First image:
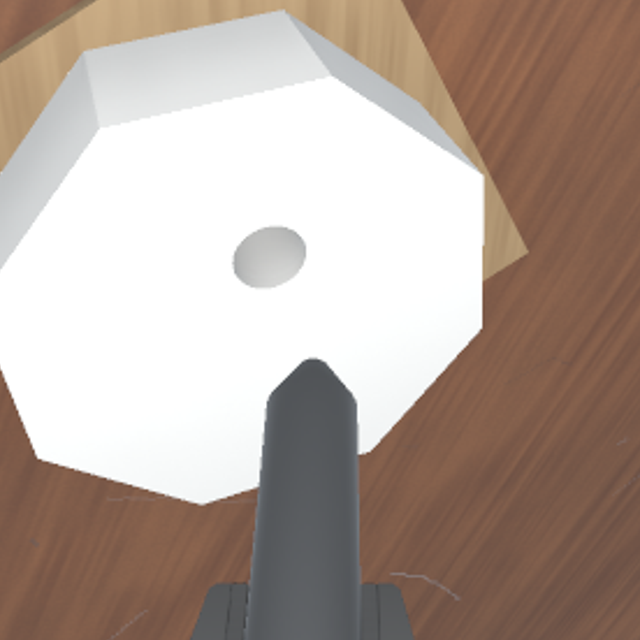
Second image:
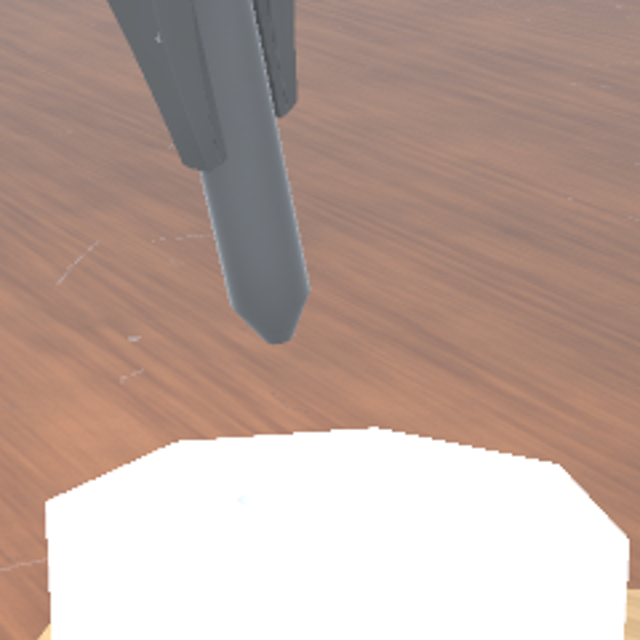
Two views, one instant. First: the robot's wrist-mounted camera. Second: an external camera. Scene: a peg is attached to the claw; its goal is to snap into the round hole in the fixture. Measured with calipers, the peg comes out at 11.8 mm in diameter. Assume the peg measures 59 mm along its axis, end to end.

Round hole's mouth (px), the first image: [269, 258]
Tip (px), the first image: [313, 370]
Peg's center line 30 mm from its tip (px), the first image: [305, 567]
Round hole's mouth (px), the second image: [277, 499]
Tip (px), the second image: [278, 336]
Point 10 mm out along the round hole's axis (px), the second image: [277, 436]
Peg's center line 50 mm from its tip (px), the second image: [209, 16]
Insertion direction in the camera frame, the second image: [0.02, 0.91, 0.40]
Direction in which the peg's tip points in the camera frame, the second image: [0.21, 0.77, 0.61]
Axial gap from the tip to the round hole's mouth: 25.6 mm
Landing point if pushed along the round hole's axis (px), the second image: [279, 501]
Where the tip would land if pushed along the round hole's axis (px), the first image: [267, 262]

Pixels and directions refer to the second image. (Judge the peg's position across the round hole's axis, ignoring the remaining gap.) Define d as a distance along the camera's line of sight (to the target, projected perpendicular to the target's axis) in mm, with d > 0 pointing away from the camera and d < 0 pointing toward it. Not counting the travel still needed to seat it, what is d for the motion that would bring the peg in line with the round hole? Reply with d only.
0.8

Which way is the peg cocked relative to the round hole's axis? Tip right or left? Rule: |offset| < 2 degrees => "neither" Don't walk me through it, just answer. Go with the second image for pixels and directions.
Right

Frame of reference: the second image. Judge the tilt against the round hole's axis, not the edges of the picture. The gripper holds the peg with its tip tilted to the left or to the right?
The tip is tilted to the right.

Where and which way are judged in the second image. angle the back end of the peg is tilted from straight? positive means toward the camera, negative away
+15°

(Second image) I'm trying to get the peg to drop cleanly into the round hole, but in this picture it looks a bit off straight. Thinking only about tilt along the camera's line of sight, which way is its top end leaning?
Toward the camera

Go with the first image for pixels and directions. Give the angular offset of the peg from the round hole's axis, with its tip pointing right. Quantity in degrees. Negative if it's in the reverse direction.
18

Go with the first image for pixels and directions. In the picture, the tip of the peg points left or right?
right
